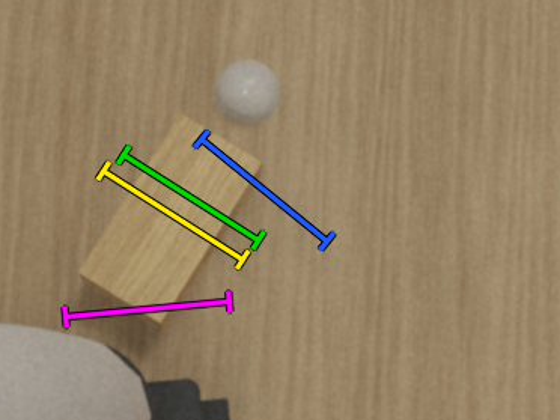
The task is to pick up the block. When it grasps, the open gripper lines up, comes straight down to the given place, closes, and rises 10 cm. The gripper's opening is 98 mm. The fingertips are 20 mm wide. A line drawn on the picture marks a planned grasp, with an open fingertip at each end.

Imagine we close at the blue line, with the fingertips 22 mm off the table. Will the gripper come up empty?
Yes.
